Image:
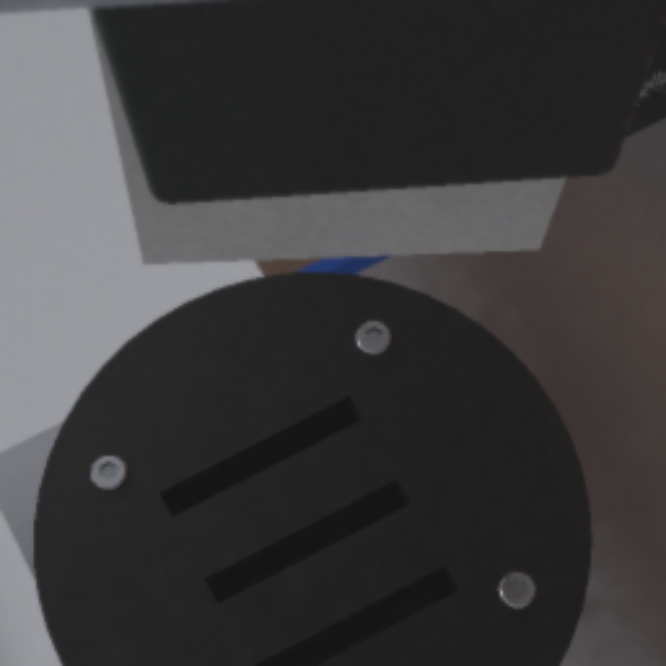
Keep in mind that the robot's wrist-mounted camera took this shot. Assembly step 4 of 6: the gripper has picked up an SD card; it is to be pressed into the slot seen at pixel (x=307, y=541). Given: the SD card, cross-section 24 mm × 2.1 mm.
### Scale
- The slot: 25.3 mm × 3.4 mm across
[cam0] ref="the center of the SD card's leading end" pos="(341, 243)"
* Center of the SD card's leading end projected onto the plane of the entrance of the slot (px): (356, 547)
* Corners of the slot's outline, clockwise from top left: (204, 578), (396, 479), (410, 504), (217, 604)
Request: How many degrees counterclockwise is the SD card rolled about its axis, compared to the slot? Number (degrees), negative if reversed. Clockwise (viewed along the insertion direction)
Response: -24
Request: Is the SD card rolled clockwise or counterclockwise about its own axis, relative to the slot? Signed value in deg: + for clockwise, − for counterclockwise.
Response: 24
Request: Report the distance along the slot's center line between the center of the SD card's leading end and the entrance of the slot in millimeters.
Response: Can't tell exactly when looking along the axis: probably 74 to 90 mm. A look from the side would help.
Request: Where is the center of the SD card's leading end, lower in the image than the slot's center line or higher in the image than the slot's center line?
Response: Lower
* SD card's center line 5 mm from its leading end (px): (345, 199)
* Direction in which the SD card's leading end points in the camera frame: [-0.04, 0.22, 0.97]
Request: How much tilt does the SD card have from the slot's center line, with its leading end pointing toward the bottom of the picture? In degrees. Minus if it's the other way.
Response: 2
